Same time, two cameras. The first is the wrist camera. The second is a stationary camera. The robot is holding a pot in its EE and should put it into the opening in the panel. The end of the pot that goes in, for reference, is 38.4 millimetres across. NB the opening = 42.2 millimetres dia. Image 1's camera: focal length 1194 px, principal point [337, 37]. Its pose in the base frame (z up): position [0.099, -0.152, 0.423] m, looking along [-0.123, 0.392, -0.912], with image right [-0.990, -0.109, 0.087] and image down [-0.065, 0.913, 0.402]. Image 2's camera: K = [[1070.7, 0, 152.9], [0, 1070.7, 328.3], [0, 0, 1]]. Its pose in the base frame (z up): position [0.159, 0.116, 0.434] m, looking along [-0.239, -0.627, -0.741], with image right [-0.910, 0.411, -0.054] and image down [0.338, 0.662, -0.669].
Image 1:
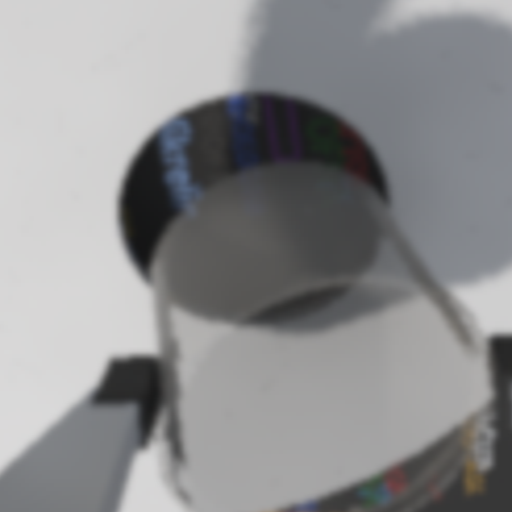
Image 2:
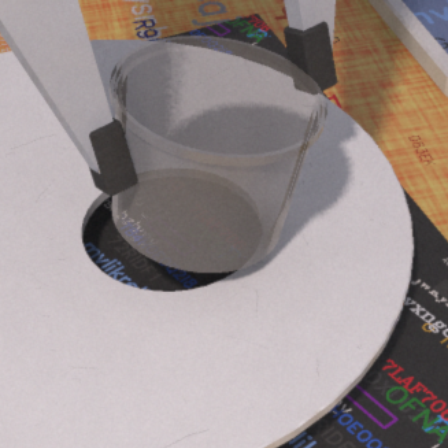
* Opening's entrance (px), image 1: [255, 214]
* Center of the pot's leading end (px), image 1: [277, 271]
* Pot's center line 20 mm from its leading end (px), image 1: [309, 357]
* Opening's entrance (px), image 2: [171, 226]
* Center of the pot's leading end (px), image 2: [196, 215]
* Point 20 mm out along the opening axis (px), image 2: [167, 158]
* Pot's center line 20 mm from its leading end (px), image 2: [210, 142]
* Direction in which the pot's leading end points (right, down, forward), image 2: [-0.11, 0.71, 0.70]
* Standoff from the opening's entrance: 6.4 mm
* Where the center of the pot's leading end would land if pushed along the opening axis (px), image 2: [197, 236]
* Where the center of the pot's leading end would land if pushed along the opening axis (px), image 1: [276, 247]

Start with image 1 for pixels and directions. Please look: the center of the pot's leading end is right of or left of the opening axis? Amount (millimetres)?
Right, 3.0 mm

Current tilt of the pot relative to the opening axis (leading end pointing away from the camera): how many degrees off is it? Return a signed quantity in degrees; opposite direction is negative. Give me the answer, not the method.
-2

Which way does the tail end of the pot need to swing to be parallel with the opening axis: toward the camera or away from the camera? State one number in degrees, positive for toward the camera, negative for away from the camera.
2

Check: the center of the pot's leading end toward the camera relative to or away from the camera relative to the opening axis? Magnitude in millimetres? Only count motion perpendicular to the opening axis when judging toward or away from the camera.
Away, 6.3 mm

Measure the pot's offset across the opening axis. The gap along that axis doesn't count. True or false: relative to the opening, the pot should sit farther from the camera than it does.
False

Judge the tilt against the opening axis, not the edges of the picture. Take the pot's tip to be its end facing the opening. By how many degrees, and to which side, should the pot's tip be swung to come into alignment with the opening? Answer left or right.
10 degrees, right

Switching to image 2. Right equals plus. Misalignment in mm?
5.8 mm

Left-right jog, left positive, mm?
5.8 mm
